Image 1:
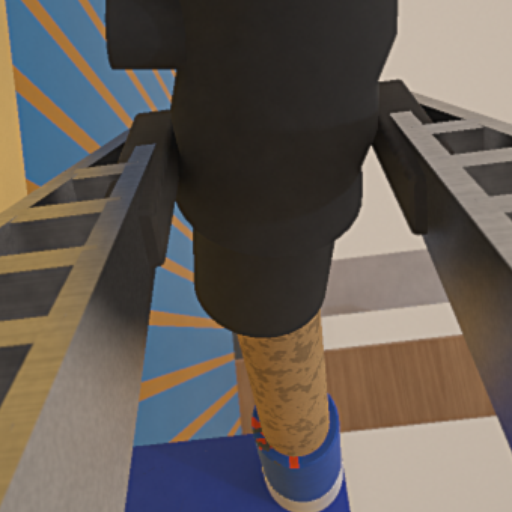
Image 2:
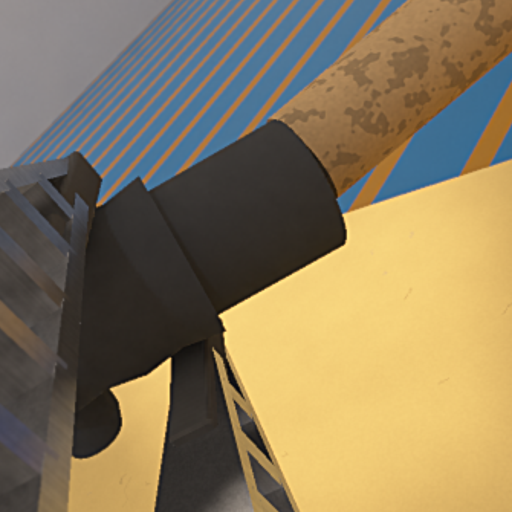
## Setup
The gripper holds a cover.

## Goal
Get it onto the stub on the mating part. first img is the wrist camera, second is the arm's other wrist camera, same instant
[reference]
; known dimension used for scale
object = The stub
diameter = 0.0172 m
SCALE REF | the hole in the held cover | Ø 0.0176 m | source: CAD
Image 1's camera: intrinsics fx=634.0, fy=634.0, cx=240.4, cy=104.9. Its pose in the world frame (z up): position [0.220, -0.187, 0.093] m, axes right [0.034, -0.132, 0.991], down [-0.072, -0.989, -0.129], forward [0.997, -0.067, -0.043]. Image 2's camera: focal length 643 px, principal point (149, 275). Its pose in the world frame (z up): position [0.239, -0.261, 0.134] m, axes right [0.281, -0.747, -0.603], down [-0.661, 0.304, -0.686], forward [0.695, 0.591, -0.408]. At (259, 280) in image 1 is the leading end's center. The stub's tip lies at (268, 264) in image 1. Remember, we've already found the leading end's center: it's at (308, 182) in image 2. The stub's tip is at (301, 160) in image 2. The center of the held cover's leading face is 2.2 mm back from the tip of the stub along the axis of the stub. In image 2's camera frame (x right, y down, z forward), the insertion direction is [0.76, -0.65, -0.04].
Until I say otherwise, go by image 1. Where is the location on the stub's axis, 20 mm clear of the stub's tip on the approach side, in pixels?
(256, 192)
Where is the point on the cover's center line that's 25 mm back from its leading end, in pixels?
(268, 172)
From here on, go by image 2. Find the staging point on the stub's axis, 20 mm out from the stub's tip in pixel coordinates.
(207, 239)
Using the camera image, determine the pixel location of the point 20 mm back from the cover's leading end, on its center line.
(197, 245)
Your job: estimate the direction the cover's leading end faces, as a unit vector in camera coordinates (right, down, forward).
[0.87, -0.49, -0.06]
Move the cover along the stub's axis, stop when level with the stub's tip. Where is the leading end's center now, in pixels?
(319, 173)
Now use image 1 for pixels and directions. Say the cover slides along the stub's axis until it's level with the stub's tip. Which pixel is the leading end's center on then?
(261, 287)
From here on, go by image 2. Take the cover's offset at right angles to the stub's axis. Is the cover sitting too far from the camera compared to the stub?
No
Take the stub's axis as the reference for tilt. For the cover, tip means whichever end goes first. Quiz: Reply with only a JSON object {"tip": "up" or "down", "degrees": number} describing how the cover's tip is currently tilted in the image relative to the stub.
{"tip": "down", "degrees": 11}
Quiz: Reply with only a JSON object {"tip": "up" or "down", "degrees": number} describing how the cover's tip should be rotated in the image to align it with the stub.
{"tip": "up", "degrees": 11}
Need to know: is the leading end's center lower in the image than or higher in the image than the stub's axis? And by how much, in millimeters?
lower, 4 mm
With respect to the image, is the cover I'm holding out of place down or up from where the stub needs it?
down
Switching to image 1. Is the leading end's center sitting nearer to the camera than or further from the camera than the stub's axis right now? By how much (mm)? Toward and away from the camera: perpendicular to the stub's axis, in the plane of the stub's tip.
nearer, 4 mm
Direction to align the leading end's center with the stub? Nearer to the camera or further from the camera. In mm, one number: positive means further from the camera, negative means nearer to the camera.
4
